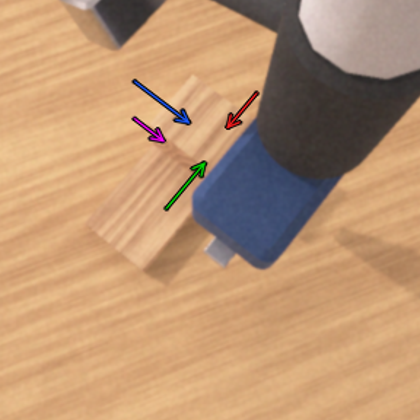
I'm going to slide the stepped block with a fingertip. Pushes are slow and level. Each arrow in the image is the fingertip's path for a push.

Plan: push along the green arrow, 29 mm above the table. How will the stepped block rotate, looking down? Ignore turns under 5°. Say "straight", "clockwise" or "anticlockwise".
anticlockwise
